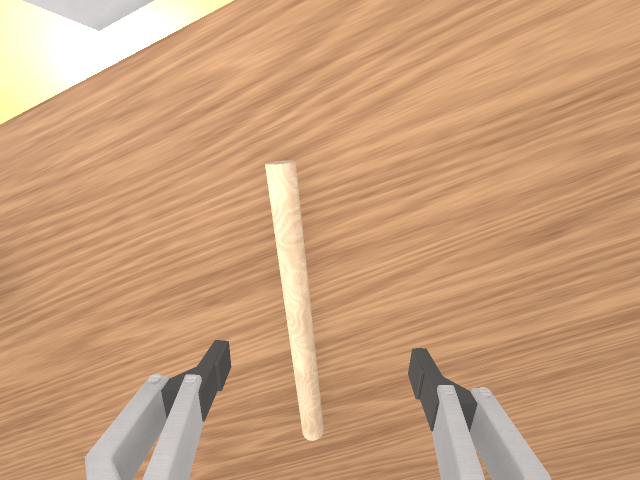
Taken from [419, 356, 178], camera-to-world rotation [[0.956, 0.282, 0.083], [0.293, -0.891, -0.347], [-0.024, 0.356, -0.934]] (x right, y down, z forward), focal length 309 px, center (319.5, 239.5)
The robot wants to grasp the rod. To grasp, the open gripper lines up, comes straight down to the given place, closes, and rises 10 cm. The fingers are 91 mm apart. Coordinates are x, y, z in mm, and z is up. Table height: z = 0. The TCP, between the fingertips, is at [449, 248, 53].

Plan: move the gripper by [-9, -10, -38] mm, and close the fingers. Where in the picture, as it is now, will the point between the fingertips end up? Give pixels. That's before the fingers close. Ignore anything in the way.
[303, 323]

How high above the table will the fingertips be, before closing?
15 mm

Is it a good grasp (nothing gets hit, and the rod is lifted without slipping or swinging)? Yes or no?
No

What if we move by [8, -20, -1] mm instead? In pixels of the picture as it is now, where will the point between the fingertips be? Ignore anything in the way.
[323, 388]

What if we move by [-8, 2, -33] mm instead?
[309, 312]

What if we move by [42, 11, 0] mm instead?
[404, 361]

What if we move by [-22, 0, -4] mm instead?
[279, 340]

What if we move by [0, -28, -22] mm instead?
[307, 366]

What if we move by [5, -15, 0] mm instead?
[319, 382]
